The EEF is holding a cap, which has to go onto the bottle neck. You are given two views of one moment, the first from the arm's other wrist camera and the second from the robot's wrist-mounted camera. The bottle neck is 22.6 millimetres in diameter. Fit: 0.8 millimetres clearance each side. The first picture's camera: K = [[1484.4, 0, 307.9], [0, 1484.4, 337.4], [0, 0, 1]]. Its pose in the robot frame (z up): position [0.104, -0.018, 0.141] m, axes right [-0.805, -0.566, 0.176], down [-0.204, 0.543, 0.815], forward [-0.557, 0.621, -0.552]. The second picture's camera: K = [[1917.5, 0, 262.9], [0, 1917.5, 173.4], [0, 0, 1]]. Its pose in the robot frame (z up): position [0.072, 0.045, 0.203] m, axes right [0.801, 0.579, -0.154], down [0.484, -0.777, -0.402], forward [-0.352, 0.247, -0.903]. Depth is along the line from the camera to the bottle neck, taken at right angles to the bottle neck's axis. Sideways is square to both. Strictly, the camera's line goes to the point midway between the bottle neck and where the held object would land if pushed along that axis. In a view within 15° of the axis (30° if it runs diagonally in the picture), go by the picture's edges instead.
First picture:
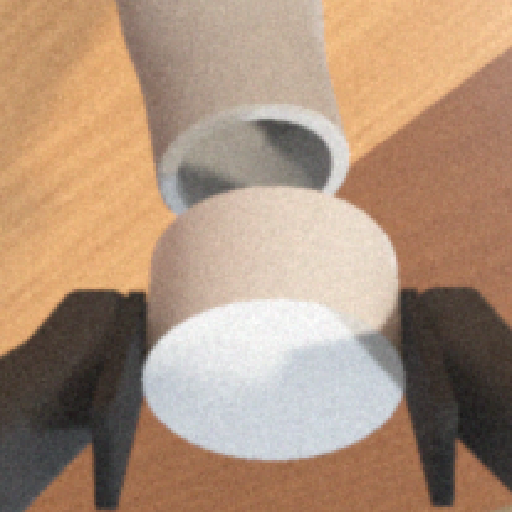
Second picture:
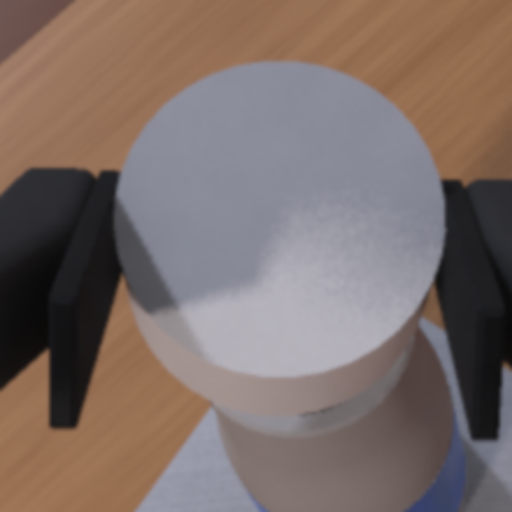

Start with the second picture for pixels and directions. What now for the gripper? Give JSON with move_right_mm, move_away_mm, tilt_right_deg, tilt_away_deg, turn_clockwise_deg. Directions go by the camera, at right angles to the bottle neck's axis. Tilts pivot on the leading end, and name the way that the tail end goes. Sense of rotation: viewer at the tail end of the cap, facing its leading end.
{"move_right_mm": -0.2, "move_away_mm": -0.3, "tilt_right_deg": -6, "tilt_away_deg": 8, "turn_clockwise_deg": 0}
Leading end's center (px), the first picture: (273, 271)
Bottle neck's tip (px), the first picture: (254, 174)
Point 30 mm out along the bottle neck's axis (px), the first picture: (299, 390)
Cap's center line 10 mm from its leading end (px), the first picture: (273, 341)
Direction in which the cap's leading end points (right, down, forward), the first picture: [-0.02, -0.77, 0.63]
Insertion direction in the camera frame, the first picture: [-0.18, -0.81, 0.55]
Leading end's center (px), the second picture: (277, 267)
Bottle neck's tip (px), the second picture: (298, 322)
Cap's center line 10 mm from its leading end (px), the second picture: (279, 235)
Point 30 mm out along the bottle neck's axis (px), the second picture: (248, 201)
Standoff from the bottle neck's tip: 13.9 mm
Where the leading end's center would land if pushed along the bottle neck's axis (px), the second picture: (299, 319)
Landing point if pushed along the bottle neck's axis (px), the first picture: (254, 176)

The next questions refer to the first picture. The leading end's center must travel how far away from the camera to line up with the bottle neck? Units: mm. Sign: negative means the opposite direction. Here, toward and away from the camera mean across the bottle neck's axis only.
-0.4

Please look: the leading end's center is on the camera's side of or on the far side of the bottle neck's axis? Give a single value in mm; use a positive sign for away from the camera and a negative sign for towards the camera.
0.4
